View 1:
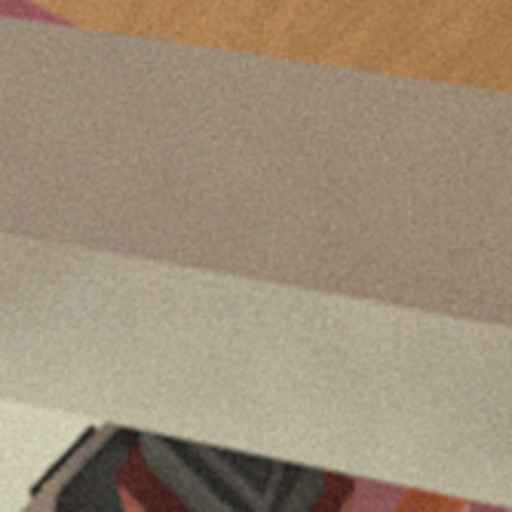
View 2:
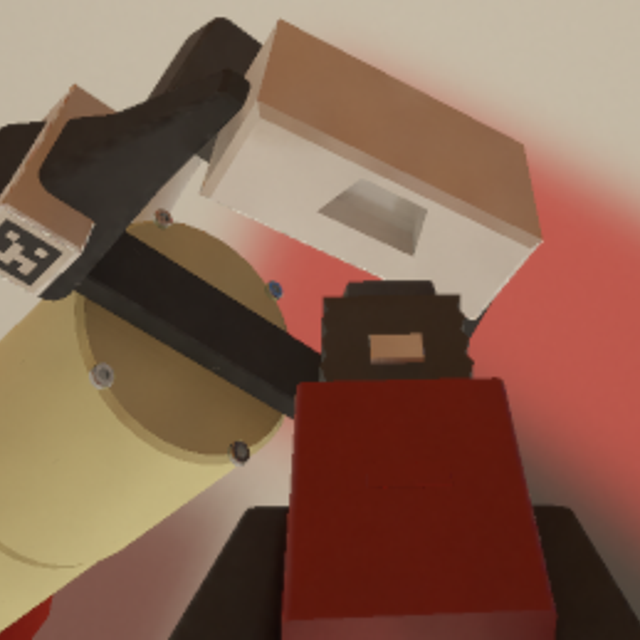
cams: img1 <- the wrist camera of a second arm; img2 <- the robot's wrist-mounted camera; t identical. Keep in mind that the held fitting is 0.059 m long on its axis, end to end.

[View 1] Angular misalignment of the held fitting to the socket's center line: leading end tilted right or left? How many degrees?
left, 1°
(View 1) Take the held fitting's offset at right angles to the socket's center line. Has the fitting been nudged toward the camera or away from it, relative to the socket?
Away from it
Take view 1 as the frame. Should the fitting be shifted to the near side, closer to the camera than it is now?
Yes
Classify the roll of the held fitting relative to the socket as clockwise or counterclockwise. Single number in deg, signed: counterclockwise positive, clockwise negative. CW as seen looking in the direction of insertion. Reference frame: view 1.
29
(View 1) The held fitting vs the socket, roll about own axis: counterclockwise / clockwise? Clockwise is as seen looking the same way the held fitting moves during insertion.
counterclockwise
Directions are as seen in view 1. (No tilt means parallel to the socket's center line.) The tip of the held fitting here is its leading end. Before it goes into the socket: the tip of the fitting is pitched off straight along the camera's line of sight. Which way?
Toward the lens
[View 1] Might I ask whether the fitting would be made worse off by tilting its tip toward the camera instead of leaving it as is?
Yes
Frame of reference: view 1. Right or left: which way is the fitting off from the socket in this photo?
It's off to the left.
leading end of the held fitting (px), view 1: (228, 406)
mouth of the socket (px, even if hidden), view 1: (241, 316)
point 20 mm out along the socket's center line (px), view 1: (243, 404)
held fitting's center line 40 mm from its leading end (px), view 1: (237, 506)
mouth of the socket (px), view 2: (380, 214)
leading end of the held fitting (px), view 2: (389, 306)
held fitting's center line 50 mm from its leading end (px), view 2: (410, 602)
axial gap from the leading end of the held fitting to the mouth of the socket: 22 mm
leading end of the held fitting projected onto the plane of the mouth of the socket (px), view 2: (391, 217)
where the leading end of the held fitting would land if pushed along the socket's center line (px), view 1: (224, 308)
